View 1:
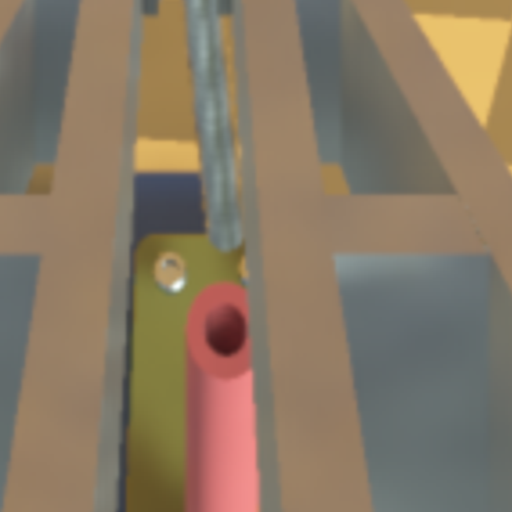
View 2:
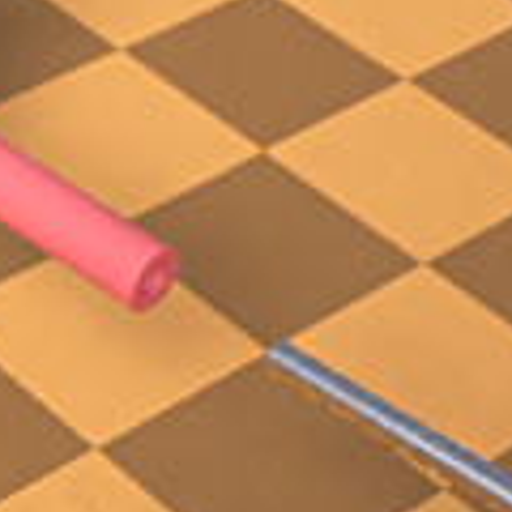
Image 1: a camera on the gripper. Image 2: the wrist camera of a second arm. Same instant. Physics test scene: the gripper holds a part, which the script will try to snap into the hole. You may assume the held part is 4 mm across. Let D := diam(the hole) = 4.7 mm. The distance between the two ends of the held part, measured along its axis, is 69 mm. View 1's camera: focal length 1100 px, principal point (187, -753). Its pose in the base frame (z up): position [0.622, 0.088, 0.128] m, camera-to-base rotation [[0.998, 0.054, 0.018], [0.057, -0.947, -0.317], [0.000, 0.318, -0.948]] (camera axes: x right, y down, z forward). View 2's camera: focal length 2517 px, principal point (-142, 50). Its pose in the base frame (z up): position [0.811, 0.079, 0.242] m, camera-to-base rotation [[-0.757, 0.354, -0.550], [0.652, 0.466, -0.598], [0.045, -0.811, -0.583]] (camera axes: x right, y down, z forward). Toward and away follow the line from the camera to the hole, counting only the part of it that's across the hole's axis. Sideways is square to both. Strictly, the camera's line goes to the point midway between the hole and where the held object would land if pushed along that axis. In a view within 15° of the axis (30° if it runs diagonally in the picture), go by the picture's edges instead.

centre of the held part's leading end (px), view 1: (226, 228)
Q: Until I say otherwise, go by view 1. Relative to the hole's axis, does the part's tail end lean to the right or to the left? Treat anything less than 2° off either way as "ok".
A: left
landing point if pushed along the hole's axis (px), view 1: (224, 334)
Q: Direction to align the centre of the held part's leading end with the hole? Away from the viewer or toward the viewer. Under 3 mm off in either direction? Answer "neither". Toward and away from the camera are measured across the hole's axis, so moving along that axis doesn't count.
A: neither
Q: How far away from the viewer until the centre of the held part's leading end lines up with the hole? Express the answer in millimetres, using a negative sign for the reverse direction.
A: 0
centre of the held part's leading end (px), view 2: (274, 354)
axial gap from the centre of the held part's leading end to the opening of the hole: 17 mm
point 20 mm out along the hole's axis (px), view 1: (228, 205)
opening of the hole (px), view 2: (155, 281)
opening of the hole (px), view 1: (225, 329)
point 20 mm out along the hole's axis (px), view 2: (291, 370)
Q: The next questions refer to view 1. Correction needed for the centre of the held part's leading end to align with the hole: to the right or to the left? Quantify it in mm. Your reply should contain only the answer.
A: 0 mm
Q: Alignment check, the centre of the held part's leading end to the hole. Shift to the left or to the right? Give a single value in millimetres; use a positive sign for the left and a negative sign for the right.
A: 0
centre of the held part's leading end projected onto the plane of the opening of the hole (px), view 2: (156, 277)
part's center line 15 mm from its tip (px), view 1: (214, 121)
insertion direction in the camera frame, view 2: [-0.69, -0.45, 0.57]
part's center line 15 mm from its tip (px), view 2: (389, 424)
